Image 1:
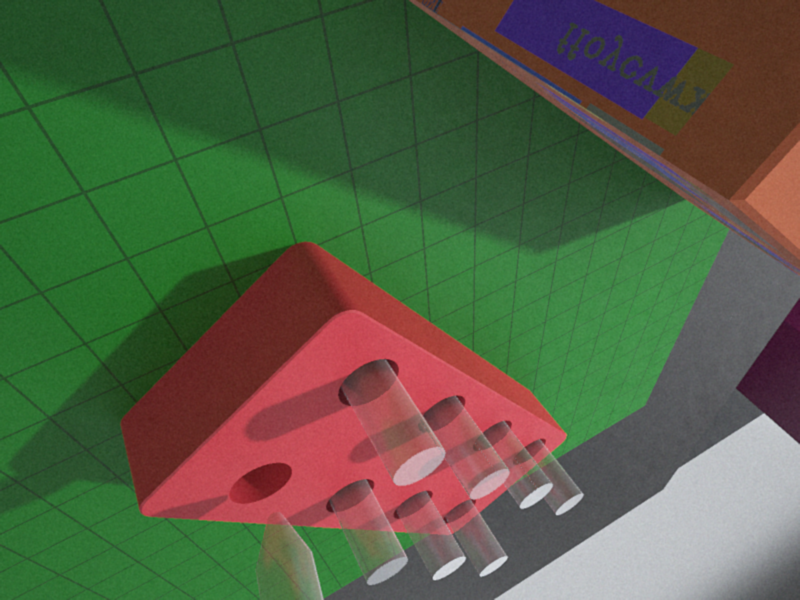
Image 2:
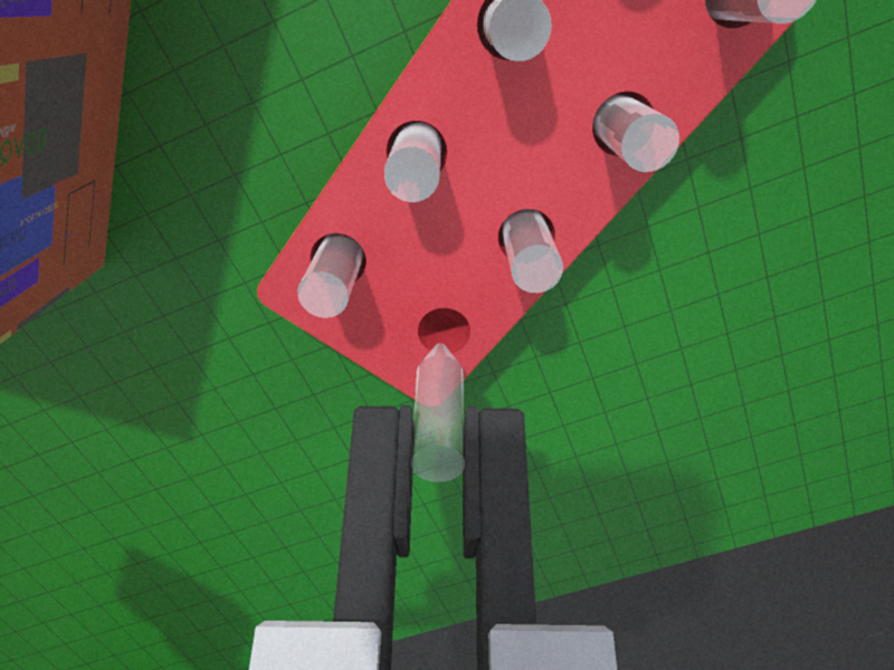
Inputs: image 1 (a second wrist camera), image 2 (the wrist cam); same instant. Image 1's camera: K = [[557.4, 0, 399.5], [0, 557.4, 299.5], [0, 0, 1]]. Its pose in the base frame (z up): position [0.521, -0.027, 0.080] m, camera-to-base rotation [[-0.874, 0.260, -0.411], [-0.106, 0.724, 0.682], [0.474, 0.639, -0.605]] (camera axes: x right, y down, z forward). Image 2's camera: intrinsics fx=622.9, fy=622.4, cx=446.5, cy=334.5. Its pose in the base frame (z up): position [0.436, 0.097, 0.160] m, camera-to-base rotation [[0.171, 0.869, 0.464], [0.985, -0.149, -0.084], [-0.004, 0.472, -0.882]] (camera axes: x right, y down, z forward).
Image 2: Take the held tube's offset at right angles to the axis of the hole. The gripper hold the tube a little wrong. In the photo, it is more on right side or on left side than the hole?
Left side
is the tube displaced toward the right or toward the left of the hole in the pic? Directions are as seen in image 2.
toward the left
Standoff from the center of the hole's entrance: 8.1 mm
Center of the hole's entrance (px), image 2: (444, 331)
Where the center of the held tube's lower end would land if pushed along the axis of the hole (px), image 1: (261, 481)
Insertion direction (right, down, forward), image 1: [-0.47, -0.64, 0.61]
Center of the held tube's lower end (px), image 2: (440, 347)
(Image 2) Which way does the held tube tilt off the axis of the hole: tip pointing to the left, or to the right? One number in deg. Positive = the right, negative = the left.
0
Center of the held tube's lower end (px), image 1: (274, 515)
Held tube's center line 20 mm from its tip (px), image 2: (439, 404)
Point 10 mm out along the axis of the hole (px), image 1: (277, 526)
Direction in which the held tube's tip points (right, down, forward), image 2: [0.00, -0.60, 0.80]
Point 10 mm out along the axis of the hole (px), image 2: (443, 351)
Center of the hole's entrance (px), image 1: (261, 483)
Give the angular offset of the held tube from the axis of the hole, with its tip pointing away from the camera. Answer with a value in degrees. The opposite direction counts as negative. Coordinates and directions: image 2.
-9
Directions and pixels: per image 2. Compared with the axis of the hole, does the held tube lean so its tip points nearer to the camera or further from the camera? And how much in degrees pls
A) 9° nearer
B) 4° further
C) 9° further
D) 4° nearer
A
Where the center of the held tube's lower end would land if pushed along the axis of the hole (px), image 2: (440, 331)
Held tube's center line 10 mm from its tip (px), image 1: (284, 564)
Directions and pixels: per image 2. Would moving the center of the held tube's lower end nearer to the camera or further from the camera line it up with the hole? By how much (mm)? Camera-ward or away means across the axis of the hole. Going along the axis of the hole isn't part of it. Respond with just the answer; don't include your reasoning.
0.1 mm nearer
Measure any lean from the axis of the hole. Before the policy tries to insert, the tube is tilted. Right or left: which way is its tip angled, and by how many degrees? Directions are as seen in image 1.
Right, 8 degrees
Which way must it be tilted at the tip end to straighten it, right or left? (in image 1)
left
